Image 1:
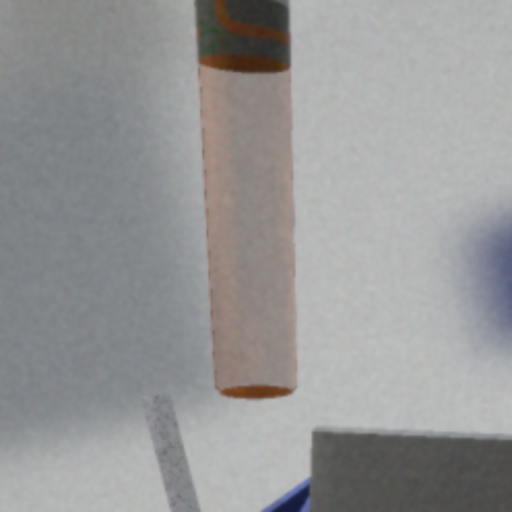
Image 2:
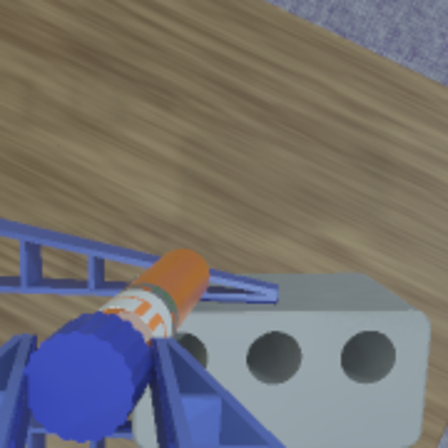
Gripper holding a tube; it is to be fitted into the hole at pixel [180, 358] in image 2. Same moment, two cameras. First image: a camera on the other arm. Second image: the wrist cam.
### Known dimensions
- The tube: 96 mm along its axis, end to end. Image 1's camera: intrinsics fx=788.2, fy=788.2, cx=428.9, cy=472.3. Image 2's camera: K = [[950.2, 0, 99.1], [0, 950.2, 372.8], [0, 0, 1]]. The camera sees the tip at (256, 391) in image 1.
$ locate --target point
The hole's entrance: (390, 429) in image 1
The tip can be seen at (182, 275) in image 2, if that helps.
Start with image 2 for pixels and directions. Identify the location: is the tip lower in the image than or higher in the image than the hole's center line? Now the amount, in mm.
higher, 21.5 mm
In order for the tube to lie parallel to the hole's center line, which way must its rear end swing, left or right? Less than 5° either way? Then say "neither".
right
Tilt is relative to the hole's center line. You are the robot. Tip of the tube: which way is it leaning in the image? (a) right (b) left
a
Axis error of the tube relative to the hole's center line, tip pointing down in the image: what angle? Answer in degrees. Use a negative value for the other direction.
1
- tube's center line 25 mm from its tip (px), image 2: (164, 295)
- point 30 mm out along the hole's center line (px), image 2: (191, 396)
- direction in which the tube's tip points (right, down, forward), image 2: [0.23, -0.26, 0.94]
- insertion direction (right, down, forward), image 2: [0.00, -0.28, 0.96]
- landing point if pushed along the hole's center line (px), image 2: (180, 271)
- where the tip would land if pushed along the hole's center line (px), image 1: (255, 423)
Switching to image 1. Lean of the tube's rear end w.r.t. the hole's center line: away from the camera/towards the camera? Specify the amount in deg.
towards, 13°
